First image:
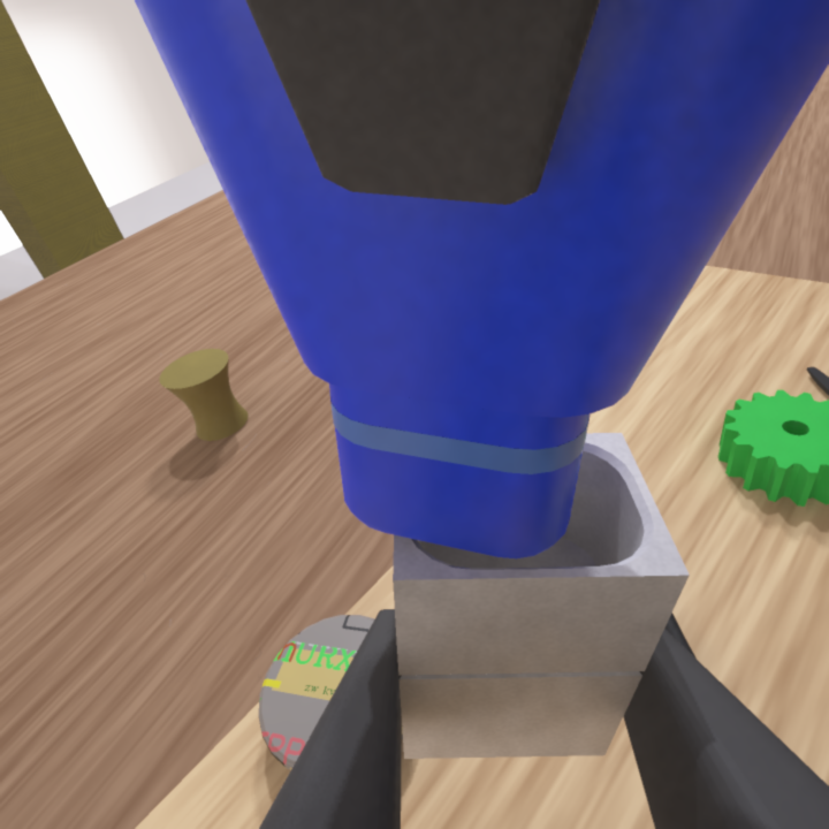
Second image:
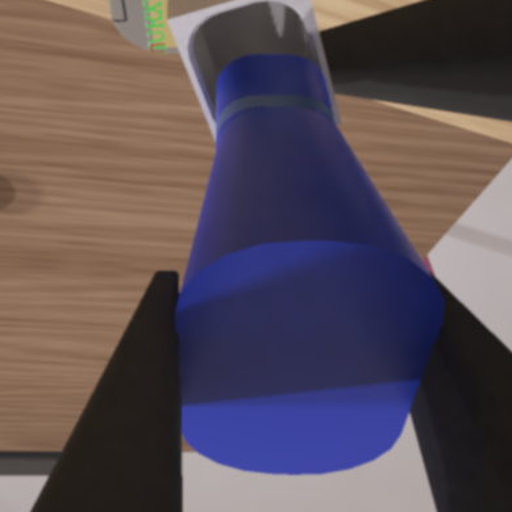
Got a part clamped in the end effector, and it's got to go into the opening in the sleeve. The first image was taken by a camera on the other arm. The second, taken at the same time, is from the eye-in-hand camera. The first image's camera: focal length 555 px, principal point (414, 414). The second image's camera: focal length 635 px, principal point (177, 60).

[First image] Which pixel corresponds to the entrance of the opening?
(522, 496)

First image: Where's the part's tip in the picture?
(458, 490)

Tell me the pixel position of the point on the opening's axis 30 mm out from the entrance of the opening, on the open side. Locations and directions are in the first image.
(551, 305)

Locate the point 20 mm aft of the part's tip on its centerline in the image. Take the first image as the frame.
(461, 369)

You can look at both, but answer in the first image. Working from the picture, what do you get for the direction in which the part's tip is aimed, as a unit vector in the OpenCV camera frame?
[0.02, 0.82, 0.57]

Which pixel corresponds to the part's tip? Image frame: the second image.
(267, 111)

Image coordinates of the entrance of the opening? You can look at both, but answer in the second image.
(259, 74)

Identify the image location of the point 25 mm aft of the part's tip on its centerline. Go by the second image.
(277, 198)

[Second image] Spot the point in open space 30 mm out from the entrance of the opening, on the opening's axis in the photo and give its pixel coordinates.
(277, 176)

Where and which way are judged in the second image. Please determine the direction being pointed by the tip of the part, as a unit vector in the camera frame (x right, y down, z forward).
[0.05, -0.57, 0.82]

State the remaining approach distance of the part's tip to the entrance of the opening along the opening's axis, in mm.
0.8 mm

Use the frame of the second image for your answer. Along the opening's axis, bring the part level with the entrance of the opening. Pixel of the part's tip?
(267, 108)

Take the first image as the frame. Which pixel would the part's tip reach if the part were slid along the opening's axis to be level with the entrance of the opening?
(458, 494)

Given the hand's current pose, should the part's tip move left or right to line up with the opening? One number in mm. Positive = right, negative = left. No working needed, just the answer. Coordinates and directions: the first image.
9.2

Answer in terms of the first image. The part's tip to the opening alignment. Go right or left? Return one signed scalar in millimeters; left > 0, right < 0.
-9.2

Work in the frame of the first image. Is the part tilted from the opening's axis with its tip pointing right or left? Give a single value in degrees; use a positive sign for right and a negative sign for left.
1

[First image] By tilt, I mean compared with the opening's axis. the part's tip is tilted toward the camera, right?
yes

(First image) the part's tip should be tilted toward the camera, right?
no

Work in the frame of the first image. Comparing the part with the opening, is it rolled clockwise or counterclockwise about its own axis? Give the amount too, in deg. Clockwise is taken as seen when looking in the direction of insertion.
17° clockwise

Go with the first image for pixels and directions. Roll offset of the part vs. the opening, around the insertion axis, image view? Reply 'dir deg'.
cw 17

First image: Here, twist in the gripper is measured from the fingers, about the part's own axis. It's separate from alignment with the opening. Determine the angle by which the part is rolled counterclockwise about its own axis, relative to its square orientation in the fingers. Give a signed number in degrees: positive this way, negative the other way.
0

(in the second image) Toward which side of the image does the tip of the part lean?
Right

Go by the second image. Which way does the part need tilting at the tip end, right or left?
Left
